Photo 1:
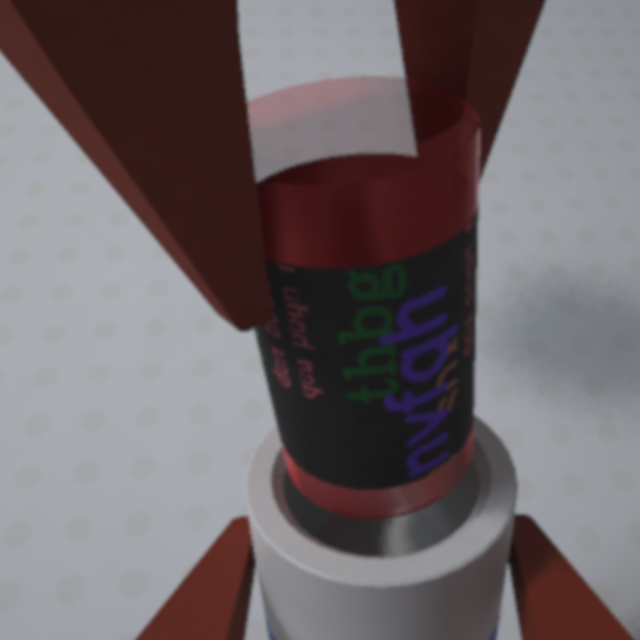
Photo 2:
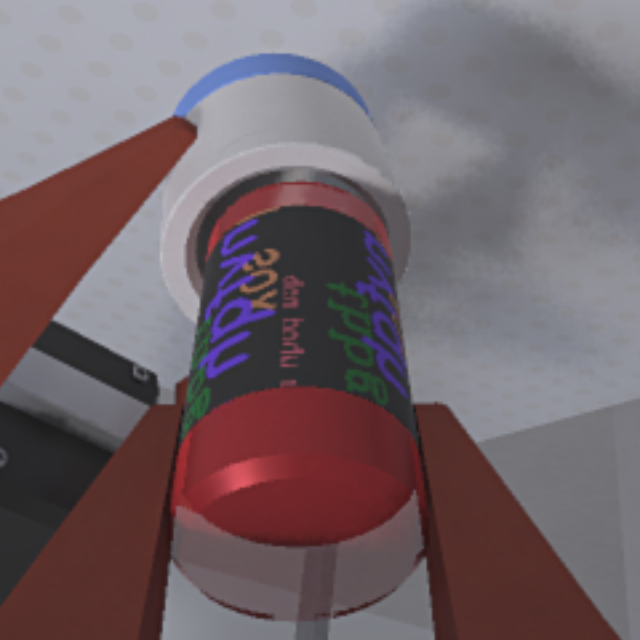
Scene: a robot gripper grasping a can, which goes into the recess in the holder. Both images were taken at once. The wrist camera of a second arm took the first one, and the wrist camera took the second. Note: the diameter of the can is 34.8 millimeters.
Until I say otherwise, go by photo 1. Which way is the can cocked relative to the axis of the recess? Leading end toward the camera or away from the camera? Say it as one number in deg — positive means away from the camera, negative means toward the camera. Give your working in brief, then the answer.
If it were straight, the can would be seen about 48° from end-on
It's seen about 42° from end-on
Its rear end leans 48 - 42 = 6° toward the camera, so its leading end points away from the camera
Answer: 6

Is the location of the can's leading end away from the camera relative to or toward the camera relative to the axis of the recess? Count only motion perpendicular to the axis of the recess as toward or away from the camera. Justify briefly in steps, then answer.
Photo 1: leading end at (379,447), recess at (381,468)
Photo 2: leading end at (299,250), recess at (289,254)
Let g be the gap along the axis, d the offset away from photo 1's camera, and s the offset to the right in photo 1
s ≈ -0.3 mm
In photo 1 it looks 3.8 mm out along the axis: 0.72 g + 0.69 d = 3.8
In photo 2 it looks -0.4 mm out along the axis: 0.61 g - 0.52 d + 0.6 s = -0.4
Solving: g = 2.3 mm, d = 3.1 mm
Answer: Away

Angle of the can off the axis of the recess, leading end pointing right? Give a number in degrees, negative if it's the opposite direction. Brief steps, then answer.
Leading end at (379,447)
50 mm back along its center line: (353,205)
If it were straight, that would be at (376,191)
The difference has a component of 22.5 px left
At about 6.93 px/mm, that's 22.5 / 6.93 = 3.2 mm
Its rear end leans asin(3.2 / 50) = 4° that way, so its leading end points right
Answer: 4
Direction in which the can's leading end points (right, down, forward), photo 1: [0.07, 0.80, 0.60]
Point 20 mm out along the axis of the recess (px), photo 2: (300,322)
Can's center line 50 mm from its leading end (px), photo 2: (298,469)
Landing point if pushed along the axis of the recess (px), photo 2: (298,243)
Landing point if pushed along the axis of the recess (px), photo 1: (379,456)
